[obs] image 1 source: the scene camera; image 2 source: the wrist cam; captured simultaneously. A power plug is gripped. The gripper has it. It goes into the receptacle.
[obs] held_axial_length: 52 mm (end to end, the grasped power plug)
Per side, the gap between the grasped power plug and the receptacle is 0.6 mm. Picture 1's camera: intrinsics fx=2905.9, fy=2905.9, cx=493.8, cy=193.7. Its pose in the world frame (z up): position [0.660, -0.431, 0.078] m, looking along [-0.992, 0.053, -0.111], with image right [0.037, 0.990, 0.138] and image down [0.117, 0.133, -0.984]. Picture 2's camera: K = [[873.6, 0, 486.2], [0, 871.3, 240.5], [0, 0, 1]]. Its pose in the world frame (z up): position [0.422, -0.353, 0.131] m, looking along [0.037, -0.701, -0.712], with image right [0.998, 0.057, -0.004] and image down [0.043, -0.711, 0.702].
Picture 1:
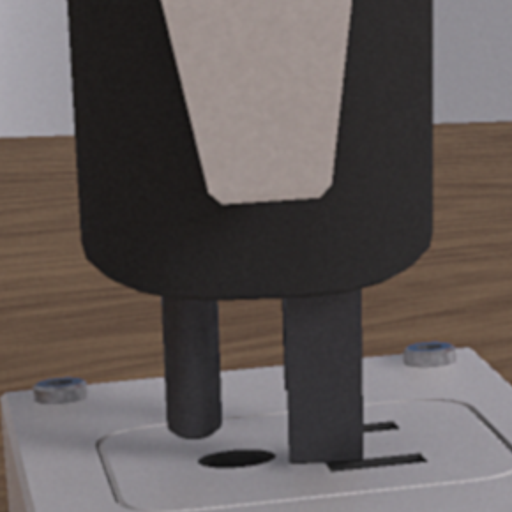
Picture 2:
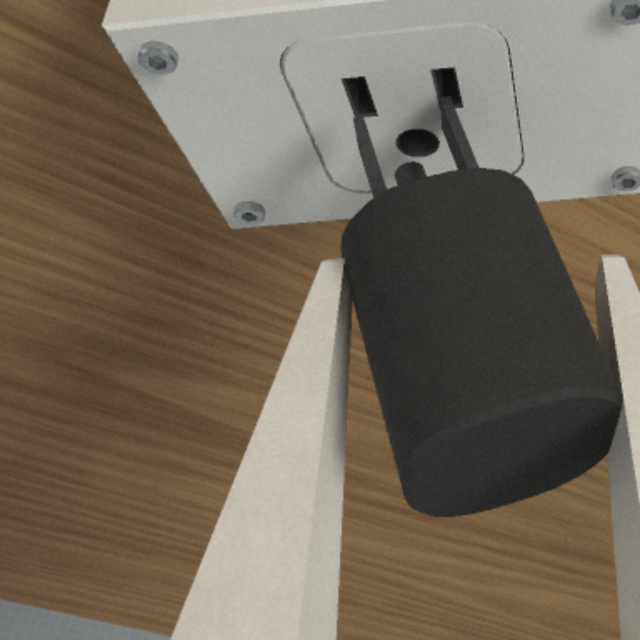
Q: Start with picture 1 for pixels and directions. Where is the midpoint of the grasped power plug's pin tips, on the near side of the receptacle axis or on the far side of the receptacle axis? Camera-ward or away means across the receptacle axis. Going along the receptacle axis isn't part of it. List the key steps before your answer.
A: Picture 1: tip at [263, 426], receptacle at [304, 451]
Picture 2: tip at [405, 144], receptacle at [410, 117]
Let g be the gap along the axis, d the offset away from picture 1's camera, and s the offset to the right in picture 1
s ≈ -3.4 mm
In picture 1 it looks 2.4 mm out along the axis: 0.97 g + 0.24 d = 2.4
In picture 2 it looks -0.6 mm across the axis (right is positive): -1.0 d - 0.09 s = -0.6
Solving: g = 2.3 mm, d = 0.9 mm
Final answer: far side
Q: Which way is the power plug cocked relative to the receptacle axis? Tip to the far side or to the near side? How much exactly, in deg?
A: 16° to the far side
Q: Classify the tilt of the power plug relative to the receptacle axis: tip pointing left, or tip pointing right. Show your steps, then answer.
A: Tip at [263, 426]
10 mm back along its center line: [260, 323]
If it were straight, that would be at [255, 312]
The difference has a component of 4.0 px right
At about 11.79 px/mm, that's 4.0 / 11.79 = 0.3 mm
Its back end leans asin(0.3 / 10) = 2° that way, so its tip points left
Final answer: left
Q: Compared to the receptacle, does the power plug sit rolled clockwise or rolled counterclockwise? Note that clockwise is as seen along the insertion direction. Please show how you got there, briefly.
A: Across its tip, its midline runs from [167, 430] to [358, 422]
Matched to the receptacle, that would run from [168, 436] to [357, 416]
So it's rolled about 7° clockwise
Final answer: clockwise
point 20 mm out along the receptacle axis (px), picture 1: [289, 222]
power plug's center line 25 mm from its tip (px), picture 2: [451, 276]
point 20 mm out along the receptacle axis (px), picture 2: [406, 227]
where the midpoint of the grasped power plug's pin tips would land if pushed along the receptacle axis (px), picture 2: [406, 132]
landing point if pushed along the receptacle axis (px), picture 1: [265, 452]
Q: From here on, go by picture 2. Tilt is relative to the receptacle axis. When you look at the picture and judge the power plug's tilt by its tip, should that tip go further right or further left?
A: The tip should go further right.
